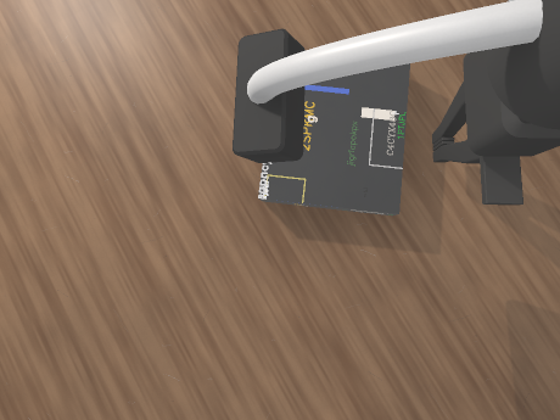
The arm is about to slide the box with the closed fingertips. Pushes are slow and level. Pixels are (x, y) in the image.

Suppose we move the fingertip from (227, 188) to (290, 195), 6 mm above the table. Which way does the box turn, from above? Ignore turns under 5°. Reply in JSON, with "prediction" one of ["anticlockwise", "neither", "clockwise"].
{"prediction": "anticlockwise"}
